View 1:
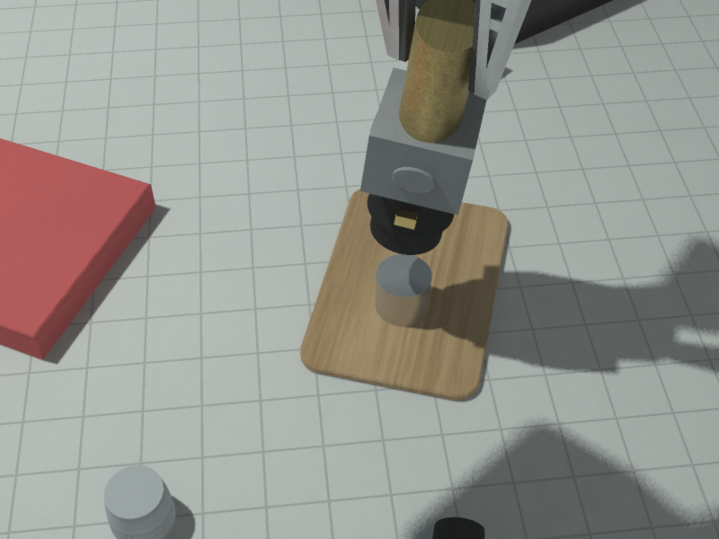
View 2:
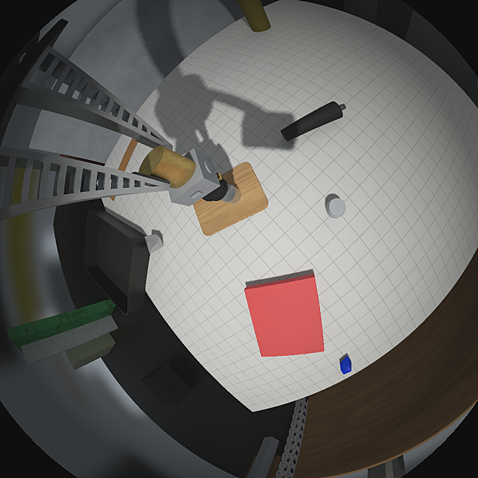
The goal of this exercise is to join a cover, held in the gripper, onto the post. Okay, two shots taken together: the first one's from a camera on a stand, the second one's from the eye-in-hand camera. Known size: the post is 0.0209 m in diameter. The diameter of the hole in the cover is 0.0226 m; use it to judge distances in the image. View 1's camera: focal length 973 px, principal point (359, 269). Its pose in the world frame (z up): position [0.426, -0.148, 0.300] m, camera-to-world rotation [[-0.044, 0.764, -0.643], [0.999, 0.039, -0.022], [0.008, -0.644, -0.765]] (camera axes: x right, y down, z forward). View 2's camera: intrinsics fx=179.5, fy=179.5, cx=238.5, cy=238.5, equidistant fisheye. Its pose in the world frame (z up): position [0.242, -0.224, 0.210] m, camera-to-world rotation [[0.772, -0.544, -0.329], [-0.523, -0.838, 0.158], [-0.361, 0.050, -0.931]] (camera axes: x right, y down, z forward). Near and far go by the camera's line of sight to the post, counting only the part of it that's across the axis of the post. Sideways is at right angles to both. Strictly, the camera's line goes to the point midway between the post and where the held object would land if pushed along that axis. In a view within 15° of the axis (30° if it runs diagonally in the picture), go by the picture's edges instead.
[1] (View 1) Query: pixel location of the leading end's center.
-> (405, 229)
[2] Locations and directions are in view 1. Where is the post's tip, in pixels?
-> (404, 275)
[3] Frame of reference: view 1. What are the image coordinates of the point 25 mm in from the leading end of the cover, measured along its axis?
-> (417, 176)
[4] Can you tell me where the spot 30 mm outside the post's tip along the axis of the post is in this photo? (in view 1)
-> (407, 220)
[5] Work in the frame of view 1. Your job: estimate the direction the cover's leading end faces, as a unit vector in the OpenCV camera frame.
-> [-0.12, 0.68, 0.73]
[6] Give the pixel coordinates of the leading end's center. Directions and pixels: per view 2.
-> (217, 189)
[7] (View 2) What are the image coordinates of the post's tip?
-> (227, 192)
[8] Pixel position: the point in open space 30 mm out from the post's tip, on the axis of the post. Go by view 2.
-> (215, 187)
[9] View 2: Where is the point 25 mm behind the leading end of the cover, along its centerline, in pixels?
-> (202, 183)
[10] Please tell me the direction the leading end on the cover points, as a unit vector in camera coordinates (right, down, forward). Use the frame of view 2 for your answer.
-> [0.46, 0.01, 0.89]
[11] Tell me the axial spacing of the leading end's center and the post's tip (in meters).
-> 0.025
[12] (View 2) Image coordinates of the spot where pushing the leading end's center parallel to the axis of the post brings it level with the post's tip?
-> (227, 193)
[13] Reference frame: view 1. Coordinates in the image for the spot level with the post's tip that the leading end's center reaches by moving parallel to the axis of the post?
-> (402, 274)
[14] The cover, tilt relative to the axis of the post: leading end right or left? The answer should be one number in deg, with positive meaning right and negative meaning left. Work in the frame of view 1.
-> -6
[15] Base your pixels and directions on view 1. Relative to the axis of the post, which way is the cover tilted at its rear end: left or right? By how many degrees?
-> 6° right
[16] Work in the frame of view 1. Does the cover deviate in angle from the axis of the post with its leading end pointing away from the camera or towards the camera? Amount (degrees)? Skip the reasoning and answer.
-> 3° towards
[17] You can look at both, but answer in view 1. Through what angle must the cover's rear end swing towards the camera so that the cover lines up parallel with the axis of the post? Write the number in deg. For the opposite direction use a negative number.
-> 3
